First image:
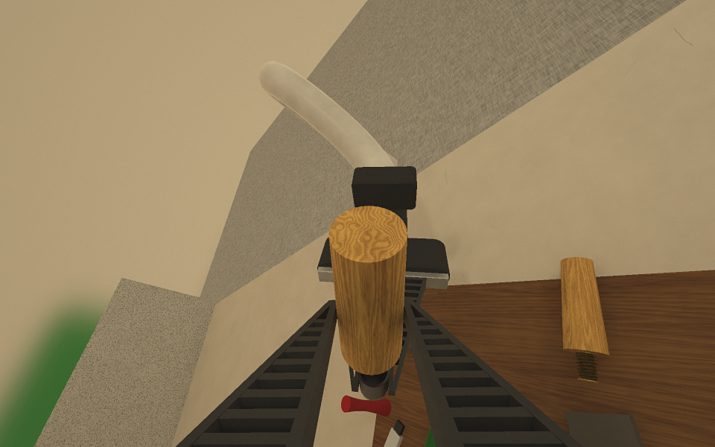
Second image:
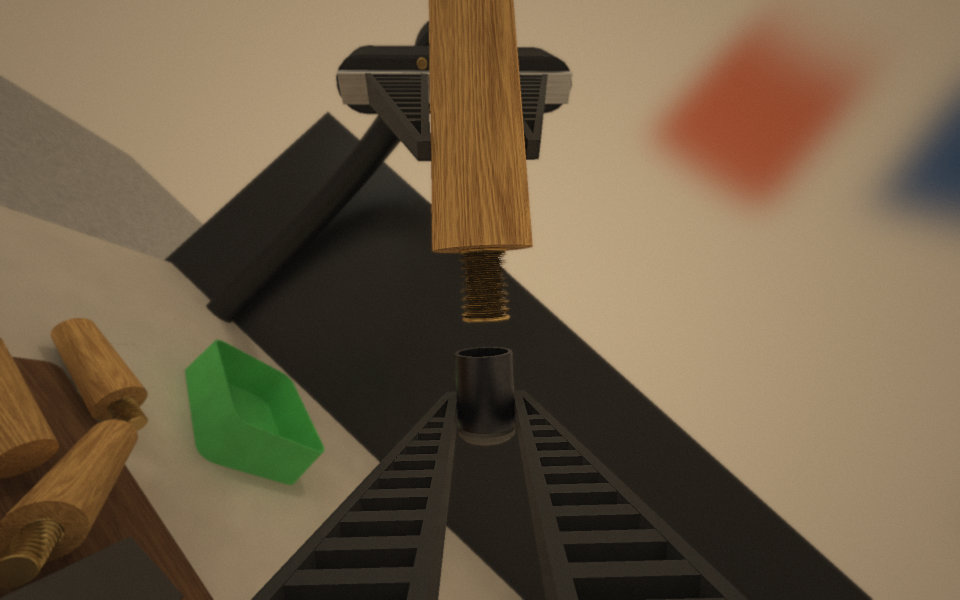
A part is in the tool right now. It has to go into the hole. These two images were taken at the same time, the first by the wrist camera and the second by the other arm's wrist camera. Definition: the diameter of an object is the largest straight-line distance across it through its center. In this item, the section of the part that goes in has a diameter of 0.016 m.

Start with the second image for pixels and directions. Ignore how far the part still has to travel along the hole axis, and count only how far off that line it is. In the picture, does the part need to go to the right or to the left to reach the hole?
It needs to go to the left.
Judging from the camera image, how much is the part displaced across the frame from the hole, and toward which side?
1.4 mm toward the right
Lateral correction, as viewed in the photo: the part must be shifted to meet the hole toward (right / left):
Left
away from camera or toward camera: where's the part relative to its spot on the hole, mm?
toward camera, 1.8 mm
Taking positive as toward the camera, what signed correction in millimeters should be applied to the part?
-1.8 mm
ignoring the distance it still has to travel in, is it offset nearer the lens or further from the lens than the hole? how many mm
nearer the lens, 1.8 mm
